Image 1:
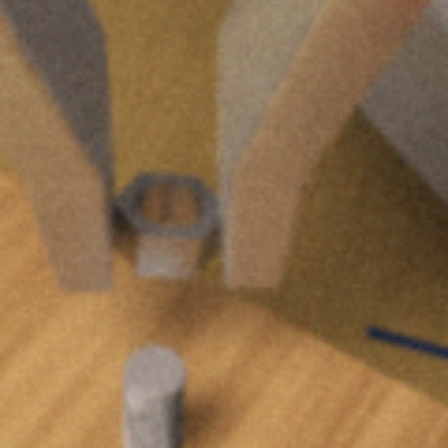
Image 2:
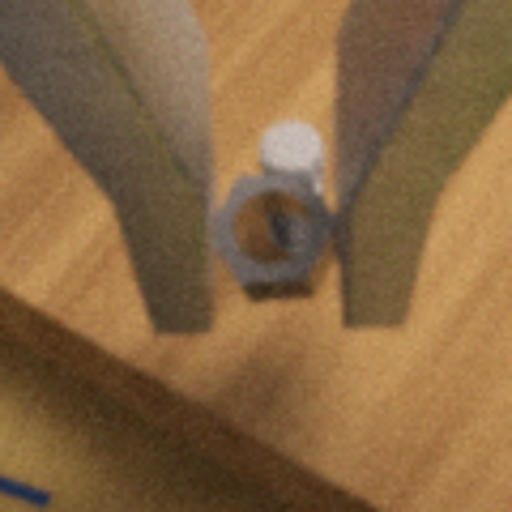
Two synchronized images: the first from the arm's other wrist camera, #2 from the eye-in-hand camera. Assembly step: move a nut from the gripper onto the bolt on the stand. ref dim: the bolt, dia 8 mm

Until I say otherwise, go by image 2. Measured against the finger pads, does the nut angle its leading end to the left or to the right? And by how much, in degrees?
8° right
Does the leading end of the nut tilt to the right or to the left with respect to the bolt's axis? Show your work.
Leading end at (281, 248)
10 mm back along its center line: (268, 215)
If it were straight, that would be at (276, 200)
The difference has a component of 9.4 px to the left
At about 9.22 px/mm, that's 9.4 / 9.22 = 1.0 mm
Its tail end leans asin(1.0 / 10) = 6° that way, so its leading end points to the right
Final answer: right
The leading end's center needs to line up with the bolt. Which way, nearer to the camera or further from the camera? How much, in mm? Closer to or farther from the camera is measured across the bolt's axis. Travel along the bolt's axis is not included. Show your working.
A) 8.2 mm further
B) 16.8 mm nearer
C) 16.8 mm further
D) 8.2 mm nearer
Image 2: leading end at (281, 248), bolt at (290, 145)
Image 1: leading end at (164, 245), bolt at (154, 369)
Let g be the gap along the axis, d the offset away from image 2's camera, and s the offset to the right in image 2
s ≈ -2.3 mm
In image 2 it looks -11.7 mm out along the axis: 0.59 g + 0.81 d + 0.01 s = -11.7
In image 1 it looks 16.0 mm out along the axis: 0.56 g - 0.83 d - 0.07 s = 16.0
Solving: g = 3.3 mm, d = -16.8 mm
Final answer: C
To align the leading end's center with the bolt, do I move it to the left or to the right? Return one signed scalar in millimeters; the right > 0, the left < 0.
2.3
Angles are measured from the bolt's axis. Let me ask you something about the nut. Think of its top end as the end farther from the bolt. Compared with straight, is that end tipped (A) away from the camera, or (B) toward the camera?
B
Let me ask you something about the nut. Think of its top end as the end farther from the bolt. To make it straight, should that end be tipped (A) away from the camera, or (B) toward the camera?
A
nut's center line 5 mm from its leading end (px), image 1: (168, 215)
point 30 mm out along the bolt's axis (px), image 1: (158, 209)
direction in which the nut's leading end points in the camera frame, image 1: [-0.12, 0.79, 0.61]
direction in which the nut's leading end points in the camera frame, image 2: [0.13, 0.38, 0.92]
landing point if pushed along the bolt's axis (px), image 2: (282, 263)
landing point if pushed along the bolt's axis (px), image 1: (164, 262)
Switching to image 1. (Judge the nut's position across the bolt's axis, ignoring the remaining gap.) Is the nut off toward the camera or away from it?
away
